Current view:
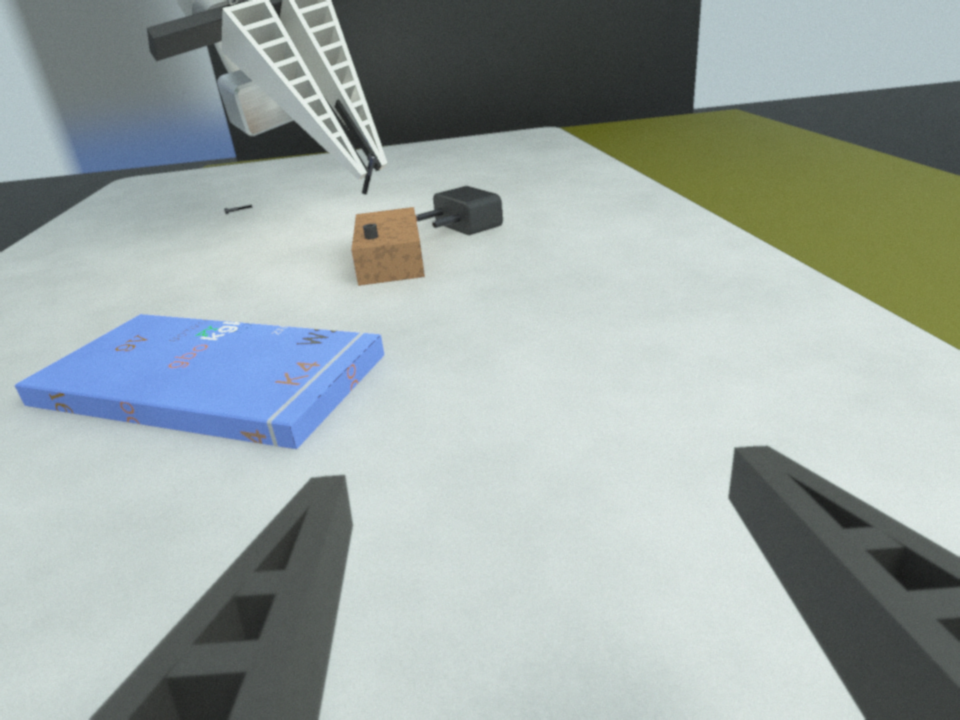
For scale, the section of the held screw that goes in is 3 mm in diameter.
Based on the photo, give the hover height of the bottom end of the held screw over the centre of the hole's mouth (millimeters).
16 mm

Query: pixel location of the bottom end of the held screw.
(364,193)

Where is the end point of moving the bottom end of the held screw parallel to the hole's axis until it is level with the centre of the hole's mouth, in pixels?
(369,225)

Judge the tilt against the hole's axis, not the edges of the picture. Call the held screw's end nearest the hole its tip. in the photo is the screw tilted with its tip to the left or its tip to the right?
left

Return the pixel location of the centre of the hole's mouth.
(369,225)

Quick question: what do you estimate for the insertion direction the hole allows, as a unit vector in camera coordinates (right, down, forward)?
[0.09, 0.87, 0.48]

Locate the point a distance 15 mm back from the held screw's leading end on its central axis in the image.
(371,164)

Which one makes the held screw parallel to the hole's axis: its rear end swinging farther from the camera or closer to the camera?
Farther

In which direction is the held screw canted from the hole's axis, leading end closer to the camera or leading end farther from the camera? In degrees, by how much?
Farther, 13 degrees

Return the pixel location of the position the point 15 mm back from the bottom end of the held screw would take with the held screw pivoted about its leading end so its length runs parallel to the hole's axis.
(358,161)
